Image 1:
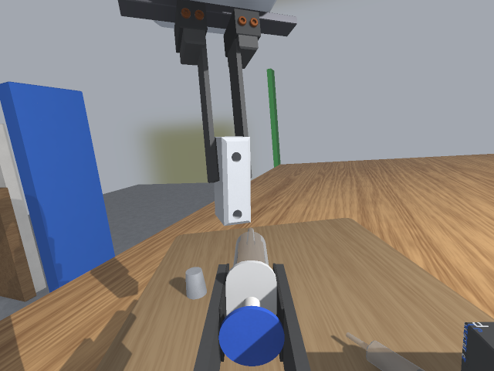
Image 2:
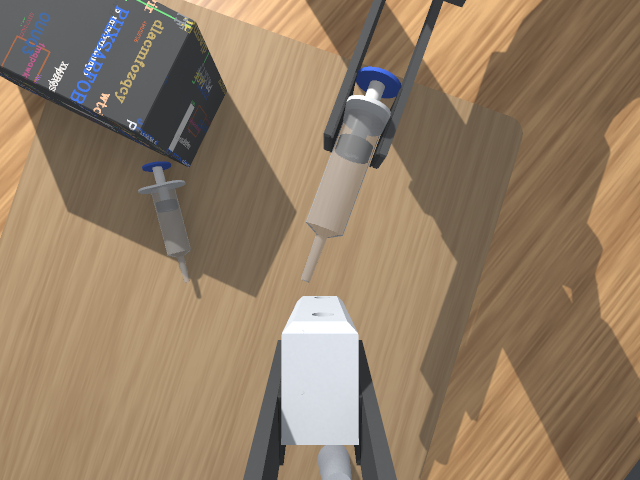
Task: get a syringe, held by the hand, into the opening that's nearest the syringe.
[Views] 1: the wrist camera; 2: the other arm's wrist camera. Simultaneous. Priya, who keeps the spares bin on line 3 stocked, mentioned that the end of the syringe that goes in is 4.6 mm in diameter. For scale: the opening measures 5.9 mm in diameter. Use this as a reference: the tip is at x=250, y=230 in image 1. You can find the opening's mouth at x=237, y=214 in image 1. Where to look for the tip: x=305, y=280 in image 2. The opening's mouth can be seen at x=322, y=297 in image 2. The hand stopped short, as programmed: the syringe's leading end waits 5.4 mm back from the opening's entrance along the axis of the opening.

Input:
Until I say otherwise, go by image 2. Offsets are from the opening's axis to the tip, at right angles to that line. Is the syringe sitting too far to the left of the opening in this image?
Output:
Yes
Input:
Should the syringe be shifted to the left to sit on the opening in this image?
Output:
No
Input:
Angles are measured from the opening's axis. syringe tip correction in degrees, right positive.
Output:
20
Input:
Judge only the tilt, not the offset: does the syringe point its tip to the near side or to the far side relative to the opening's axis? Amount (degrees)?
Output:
far side, 1 deg
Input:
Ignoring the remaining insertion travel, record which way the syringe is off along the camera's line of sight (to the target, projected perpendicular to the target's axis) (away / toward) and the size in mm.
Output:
Away, 9.4 mm
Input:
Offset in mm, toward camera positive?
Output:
-9.4 mm
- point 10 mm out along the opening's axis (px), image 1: x=242, y=219
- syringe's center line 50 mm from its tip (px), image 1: x=251, y=273
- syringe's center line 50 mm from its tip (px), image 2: x=348, y=163
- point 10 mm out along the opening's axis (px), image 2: x=322, y=270
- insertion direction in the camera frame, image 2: [0.00, 1.00, -0.04]
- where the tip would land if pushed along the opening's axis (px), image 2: x=305, y=294
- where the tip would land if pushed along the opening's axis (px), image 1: x=247, y=227
